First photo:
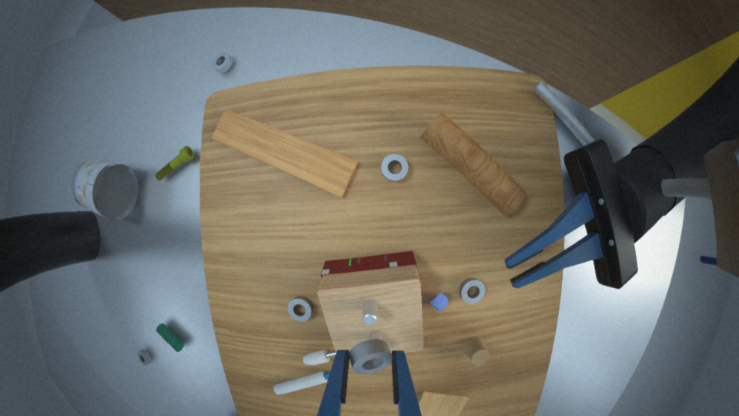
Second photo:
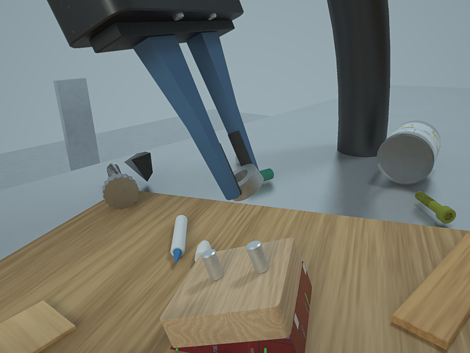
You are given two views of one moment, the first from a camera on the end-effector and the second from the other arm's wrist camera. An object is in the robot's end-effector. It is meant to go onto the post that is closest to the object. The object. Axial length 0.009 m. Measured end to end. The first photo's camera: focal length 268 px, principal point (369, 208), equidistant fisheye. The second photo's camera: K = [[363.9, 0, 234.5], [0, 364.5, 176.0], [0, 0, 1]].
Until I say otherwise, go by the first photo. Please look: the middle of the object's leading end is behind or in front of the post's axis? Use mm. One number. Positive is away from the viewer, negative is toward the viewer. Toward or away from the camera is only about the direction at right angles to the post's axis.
-9.4
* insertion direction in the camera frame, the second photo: [0.33, 0.91, 0.24]
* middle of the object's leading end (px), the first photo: (368, 350)
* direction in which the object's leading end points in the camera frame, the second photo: [0.55, 0.73, 0.40]
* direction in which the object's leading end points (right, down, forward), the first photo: [-0.27, -0.43, 0.86]
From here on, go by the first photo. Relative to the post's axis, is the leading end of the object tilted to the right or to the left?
left
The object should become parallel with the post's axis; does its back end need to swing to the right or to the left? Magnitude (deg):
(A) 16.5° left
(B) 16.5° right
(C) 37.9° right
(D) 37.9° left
A
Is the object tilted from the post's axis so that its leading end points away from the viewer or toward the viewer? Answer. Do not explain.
toward
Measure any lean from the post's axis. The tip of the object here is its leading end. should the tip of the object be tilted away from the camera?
yes
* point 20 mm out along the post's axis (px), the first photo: (369, 342)
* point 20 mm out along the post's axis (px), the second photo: (242, 214)
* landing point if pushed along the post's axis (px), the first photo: (369, 309)
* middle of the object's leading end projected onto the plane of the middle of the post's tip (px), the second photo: (267, 242)
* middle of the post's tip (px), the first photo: (369, 320)
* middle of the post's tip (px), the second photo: (253, 244)
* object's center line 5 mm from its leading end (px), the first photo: (370, 358)
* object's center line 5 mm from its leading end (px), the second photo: (242, 181)
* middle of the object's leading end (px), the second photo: (247, 188)
